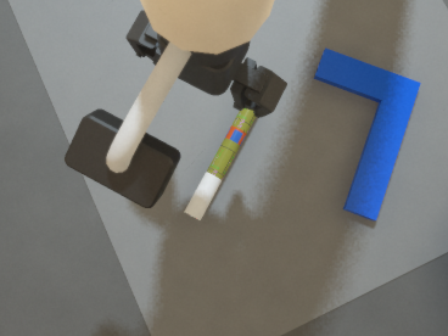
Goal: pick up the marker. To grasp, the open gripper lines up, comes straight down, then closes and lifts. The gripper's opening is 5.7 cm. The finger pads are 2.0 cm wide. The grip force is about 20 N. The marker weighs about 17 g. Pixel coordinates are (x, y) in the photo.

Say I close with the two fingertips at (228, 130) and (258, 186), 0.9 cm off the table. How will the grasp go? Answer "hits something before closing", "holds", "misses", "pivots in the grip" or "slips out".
hits something before closing
